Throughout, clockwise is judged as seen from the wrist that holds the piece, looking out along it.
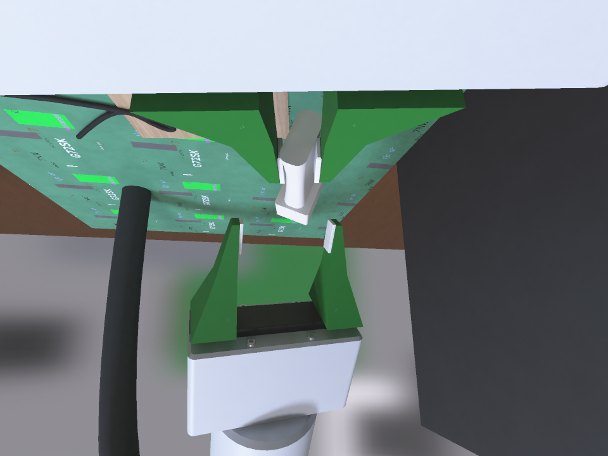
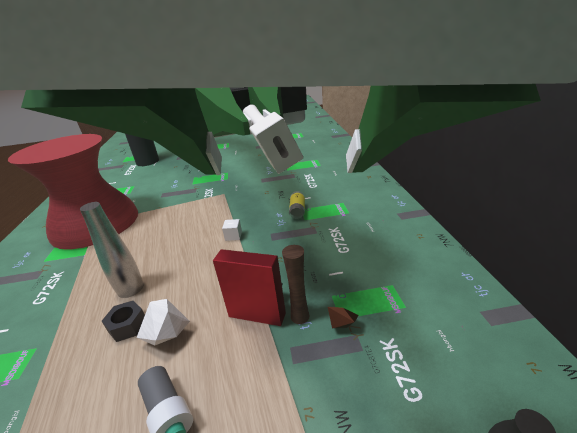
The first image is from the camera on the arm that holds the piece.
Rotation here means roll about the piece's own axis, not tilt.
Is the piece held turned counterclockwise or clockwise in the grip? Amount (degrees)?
clockwise, 23 degrees
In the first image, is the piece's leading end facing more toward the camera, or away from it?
away
